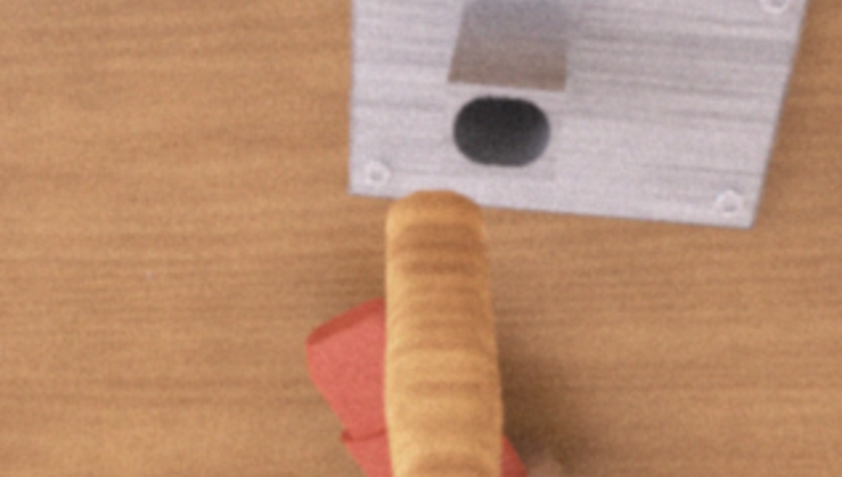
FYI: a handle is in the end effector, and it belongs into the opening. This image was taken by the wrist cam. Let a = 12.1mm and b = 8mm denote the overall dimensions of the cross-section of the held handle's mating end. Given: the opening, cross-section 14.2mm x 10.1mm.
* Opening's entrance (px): (501, 132)
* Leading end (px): (434, 206)
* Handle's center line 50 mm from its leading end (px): (446, 461)
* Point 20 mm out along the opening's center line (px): (493, 191)
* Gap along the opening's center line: 28.2 mm
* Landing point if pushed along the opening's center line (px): (452, 121)
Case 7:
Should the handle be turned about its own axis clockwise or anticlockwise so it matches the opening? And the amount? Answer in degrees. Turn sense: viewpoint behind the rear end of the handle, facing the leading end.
Clockwise, 2 degrees
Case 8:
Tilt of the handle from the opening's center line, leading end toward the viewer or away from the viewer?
Toward
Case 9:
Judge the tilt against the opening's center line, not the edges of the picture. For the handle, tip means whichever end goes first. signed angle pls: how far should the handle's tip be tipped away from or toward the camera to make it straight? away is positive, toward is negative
+4°
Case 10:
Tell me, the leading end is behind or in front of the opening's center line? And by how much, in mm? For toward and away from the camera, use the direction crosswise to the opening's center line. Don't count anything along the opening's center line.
In front, 0.3 mm
